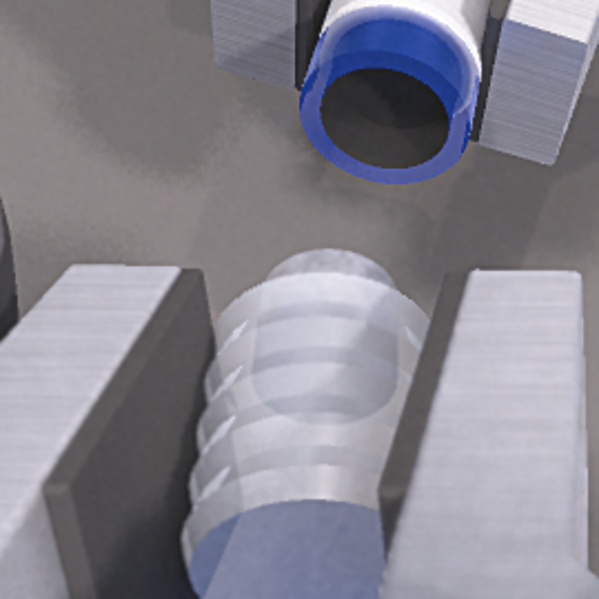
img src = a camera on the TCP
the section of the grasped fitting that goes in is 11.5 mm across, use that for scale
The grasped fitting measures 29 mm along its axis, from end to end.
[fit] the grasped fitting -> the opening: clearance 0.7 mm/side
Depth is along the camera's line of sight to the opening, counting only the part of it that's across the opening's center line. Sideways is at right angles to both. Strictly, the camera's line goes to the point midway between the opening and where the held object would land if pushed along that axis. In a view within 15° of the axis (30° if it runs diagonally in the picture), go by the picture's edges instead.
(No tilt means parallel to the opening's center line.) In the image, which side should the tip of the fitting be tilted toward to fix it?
Right

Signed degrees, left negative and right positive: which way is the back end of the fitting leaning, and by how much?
+7.5°

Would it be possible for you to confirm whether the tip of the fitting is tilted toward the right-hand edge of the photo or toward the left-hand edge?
It is tilted toward the left-hand edge.

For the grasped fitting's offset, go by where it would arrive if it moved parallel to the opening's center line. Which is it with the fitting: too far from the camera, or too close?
Too close to the camera, 1.5 mm.

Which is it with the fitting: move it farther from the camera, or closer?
Move it farther from the camera, 1.5 mm.

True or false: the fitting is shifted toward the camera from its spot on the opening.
True

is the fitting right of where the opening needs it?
no

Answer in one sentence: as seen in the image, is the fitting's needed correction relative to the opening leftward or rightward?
Its needed correction is rightward.
